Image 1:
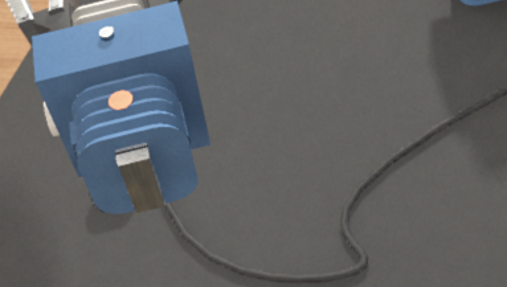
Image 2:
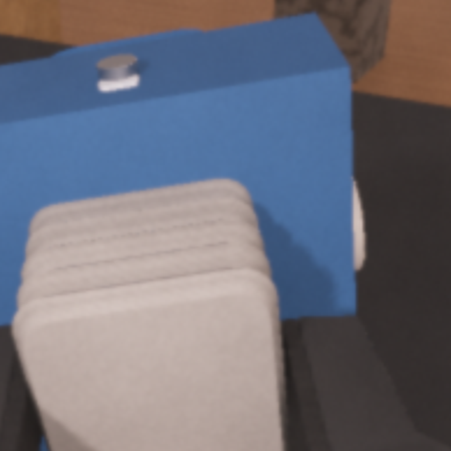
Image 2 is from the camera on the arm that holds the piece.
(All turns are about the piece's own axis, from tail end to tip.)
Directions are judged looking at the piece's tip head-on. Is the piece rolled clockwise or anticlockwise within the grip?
clockwise
